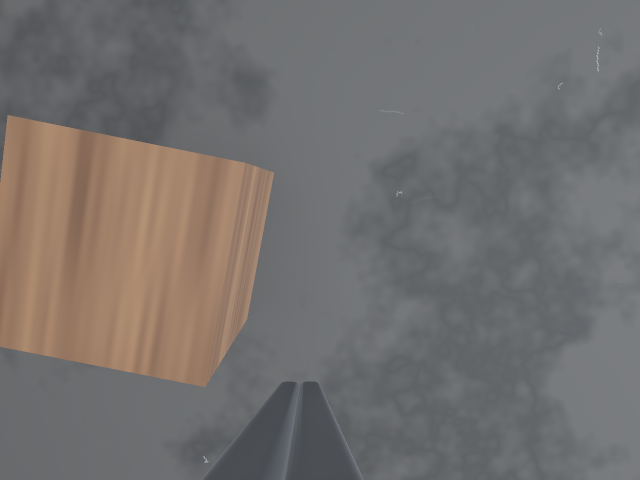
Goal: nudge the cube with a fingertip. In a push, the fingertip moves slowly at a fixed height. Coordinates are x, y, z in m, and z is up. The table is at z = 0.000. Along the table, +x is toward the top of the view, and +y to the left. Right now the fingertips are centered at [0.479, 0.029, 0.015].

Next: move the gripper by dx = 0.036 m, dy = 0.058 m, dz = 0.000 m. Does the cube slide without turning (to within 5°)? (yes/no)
no

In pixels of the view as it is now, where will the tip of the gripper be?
[129, 295]

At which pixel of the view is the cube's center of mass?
[156, 241]

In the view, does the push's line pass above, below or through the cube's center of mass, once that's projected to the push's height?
Below it

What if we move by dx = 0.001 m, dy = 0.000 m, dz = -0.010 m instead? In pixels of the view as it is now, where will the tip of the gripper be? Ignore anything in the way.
[301, 380]
